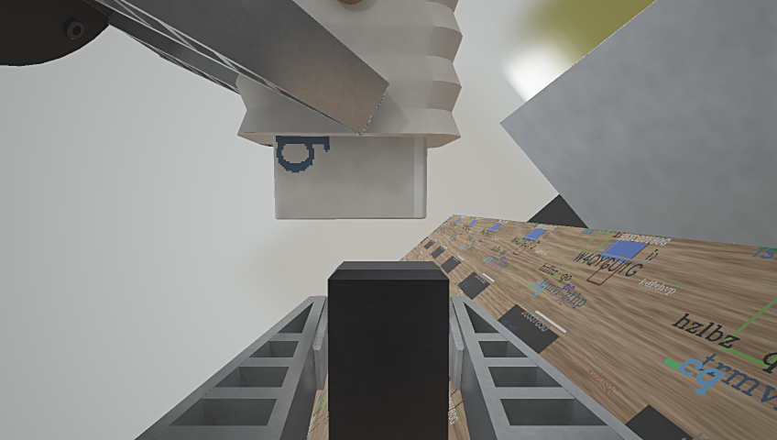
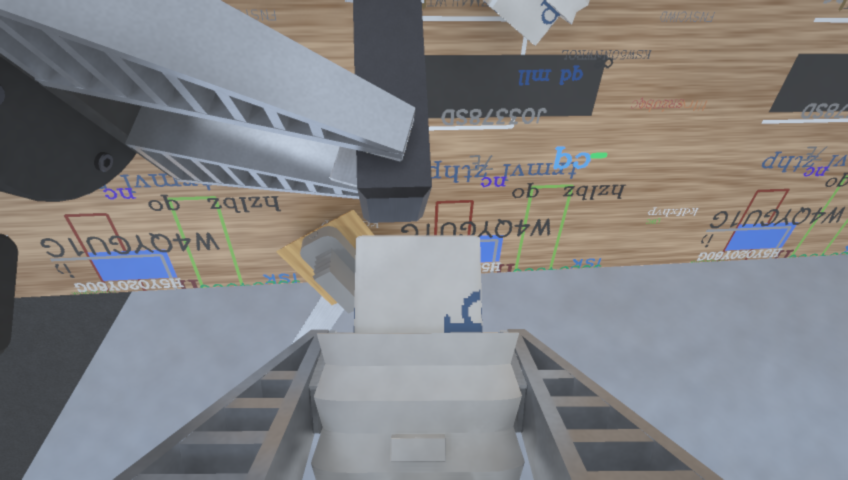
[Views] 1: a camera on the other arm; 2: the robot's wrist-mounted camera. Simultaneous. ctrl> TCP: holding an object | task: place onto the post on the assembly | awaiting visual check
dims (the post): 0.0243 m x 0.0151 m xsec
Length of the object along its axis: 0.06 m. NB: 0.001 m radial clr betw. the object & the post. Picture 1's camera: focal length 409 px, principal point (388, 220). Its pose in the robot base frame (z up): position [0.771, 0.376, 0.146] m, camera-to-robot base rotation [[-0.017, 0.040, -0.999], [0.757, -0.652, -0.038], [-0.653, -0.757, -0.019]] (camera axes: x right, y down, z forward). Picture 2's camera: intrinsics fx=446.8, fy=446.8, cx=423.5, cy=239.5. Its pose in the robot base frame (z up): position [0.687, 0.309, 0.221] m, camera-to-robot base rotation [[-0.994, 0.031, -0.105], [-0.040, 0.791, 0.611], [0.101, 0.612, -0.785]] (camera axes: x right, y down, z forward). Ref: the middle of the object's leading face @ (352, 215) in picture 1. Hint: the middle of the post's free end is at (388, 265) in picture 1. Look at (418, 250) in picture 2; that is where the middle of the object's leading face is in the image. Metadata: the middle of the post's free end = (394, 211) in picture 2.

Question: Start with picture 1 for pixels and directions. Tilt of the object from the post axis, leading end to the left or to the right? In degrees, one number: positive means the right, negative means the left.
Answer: 0
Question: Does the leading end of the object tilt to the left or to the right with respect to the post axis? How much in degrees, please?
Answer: 0 degrees
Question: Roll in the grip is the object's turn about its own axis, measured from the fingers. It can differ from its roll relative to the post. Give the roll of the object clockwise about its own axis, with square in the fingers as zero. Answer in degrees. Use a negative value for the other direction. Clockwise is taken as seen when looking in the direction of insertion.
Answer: 0
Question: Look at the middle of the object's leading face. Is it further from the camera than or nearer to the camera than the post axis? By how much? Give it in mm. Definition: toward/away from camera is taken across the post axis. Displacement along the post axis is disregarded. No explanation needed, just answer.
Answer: 5 mm further
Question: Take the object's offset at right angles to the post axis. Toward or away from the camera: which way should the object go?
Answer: Toward the camera
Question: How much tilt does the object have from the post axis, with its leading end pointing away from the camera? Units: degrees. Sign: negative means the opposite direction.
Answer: +3
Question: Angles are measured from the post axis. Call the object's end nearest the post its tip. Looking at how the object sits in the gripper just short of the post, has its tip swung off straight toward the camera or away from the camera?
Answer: Its tip has swung 3° away from the camera.
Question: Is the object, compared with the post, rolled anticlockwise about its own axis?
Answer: yes
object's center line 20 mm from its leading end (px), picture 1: (352, 125)
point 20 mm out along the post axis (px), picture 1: (388, 172)
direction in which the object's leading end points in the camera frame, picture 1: [0.00, 1.00, 0.09]
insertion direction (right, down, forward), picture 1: [0.00, 1.00, 0.04]
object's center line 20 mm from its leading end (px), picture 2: (418, 351)
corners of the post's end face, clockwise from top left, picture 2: (366, 198), (423, 197), (416, 221), (370, 222)
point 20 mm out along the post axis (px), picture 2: (397, 299)
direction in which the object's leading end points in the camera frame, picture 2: [0.00, -0.98, 0.20]
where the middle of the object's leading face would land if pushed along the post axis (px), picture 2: (415, 200)
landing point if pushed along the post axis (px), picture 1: (352, 262)
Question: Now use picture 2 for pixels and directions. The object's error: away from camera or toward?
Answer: Toward the camera.
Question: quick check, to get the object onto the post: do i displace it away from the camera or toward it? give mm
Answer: away from the camera, 8 mm
